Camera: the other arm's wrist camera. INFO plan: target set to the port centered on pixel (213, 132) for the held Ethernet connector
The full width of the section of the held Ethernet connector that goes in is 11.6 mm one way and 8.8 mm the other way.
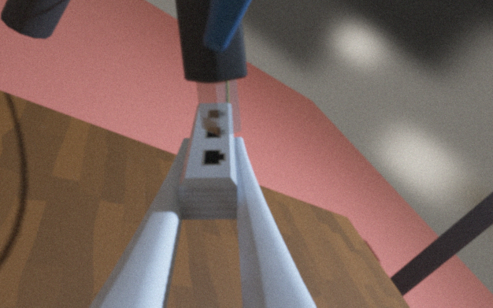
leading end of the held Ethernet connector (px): (220, 130)
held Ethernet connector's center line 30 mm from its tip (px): (209, 25)
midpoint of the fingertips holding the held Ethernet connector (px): (214, 39)
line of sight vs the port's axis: 64°
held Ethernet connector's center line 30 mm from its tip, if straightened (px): (218, 25)
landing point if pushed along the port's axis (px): (223, 233)
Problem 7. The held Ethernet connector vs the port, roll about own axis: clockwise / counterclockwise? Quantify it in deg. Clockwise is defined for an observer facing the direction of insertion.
counterclockwise, 32°
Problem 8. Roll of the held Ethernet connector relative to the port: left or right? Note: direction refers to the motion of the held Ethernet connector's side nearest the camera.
right
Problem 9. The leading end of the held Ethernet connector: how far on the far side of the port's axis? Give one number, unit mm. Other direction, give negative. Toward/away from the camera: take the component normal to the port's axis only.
-71.4
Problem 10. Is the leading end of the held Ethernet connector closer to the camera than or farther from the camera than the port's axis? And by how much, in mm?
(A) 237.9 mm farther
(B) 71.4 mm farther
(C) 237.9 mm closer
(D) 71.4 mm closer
D
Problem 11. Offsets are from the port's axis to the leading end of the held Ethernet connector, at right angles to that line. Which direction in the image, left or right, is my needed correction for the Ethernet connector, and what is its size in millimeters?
Left, 2.7 mm
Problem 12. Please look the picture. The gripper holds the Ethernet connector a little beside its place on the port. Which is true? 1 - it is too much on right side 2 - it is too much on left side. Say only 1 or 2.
1
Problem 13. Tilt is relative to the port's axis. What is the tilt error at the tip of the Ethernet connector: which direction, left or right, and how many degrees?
Right, 5°
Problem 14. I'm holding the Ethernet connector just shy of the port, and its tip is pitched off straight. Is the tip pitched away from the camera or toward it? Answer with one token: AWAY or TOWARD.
TOWARD
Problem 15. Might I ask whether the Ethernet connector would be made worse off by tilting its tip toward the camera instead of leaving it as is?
Yes
